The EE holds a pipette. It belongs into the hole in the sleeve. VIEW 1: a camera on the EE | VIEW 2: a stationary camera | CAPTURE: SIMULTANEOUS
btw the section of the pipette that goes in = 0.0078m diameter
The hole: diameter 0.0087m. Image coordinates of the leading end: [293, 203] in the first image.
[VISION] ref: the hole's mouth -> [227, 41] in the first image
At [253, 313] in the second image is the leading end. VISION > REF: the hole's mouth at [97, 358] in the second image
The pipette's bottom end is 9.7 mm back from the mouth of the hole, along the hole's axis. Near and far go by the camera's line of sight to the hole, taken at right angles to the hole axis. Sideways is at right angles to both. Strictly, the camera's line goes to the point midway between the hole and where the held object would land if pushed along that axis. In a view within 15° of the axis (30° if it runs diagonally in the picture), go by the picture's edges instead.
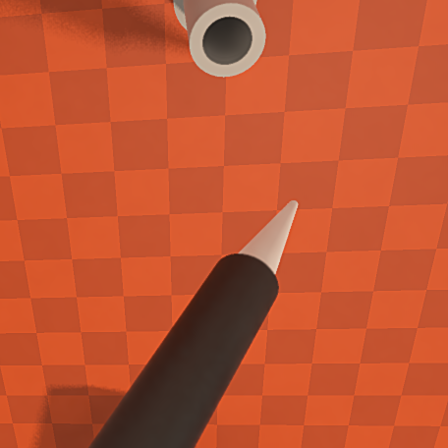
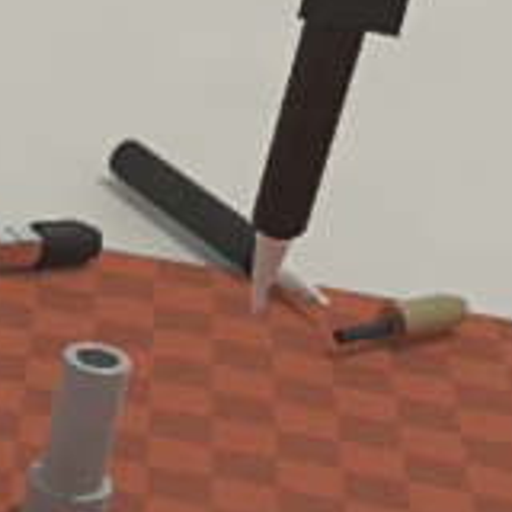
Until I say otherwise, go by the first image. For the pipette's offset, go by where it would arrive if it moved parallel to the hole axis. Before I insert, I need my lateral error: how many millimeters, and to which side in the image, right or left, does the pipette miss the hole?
3 mm, right

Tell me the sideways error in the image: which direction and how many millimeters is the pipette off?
Right, 3 mm

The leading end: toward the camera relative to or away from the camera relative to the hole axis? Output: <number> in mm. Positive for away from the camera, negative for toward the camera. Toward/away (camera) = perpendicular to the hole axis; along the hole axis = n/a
31

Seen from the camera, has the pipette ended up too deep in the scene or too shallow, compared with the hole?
Too deep

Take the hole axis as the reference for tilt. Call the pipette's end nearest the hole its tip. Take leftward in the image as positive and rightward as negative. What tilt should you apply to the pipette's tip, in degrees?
23°

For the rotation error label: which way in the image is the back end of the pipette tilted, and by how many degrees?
Left, 23°
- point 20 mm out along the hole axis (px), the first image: [239, 84]
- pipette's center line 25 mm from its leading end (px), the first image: [249, 275]
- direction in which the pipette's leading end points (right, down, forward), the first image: [0.52, -0.50, 0.69]
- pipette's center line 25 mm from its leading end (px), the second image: [277, 226]
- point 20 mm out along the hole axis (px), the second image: [118, 264]
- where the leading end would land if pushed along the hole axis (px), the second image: [241, 357]
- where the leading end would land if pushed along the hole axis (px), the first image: [285, 178]

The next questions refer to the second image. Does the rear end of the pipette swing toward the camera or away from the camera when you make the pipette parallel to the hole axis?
away

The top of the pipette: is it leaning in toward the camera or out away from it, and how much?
In toward the camera, 25 degrees
